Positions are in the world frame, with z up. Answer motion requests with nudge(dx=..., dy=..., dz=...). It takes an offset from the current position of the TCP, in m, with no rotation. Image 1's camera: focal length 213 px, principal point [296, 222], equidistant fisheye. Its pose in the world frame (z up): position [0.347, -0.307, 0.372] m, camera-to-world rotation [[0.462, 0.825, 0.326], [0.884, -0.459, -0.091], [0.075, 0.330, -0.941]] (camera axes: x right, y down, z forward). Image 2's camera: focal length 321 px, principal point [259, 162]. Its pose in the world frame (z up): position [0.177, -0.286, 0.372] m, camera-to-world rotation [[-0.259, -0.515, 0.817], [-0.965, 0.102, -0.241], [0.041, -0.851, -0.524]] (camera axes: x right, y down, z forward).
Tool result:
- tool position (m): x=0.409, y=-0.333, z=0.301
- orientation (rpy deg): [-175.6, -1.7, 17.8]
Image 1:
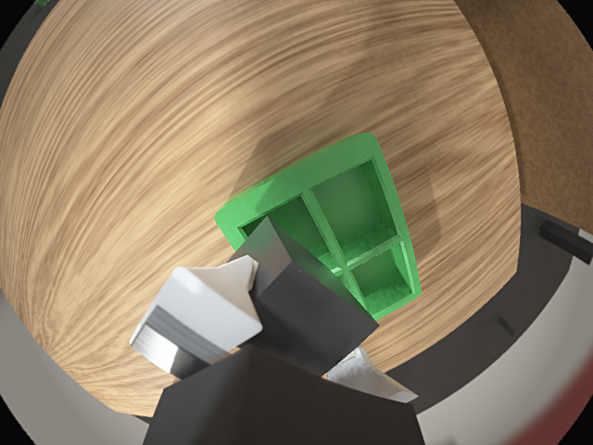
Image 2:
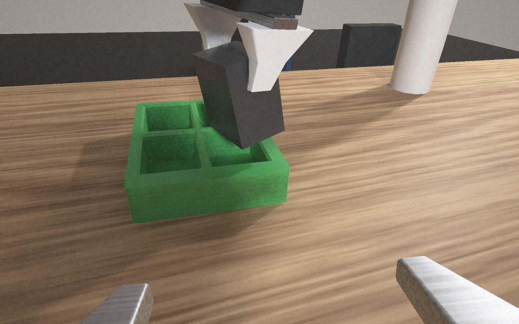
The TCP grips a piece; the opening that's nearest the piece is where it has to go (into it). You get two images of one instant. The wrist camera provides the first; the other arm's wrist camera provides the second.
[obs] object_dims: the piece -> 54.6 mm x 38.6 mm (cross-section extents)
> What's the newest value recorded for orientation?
[-175.6, -1.7, 17.8]
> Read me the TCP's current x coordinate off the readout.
0.409
